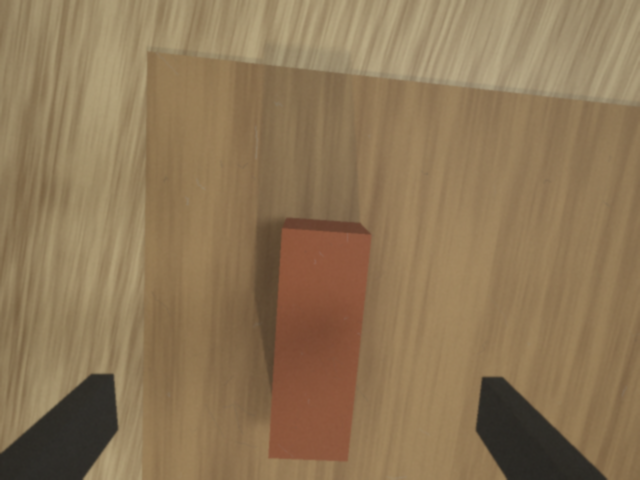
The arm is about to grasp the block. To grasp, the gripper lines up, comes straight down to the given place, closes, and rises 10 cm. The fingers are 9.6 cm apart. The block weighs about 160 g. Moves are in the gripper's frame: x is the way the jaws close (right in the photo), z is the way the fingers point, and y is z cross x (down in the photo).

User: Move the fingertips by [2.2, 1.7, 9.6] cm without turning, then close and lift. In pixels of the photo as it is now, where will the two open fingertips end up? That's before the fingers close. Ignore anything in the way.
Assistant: [252, 318] and [435, 321]

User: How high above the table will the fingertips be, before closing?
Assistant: 1.7 cm

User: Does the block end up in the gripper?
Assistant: Yes

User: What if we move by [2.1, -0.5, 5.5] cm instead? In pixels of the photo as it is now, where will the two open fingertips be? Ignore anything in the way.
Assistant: [235, 308] and [471, 311]

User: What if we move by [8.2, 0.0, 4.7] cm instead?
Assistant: [390, 330] and [629, 333]

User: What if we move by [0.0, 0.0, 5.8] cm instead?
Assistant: [185, 316] and [417, 320]

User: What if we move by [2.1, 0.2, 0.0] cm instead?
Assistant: [198, 408] and [553, 409]

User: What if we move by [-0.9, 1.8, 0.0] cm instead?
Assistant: [85, 463] and [437, 462]

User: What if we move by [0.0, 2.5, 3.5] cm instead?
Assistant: [168, 405] and [429, 406]
